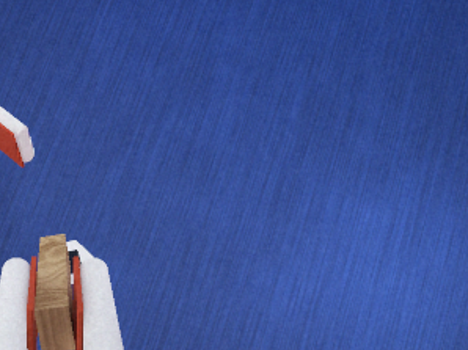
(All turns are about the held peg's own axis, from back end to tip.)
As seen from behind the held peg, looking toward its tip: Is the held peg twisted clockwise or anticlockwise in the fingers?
anticlockwise
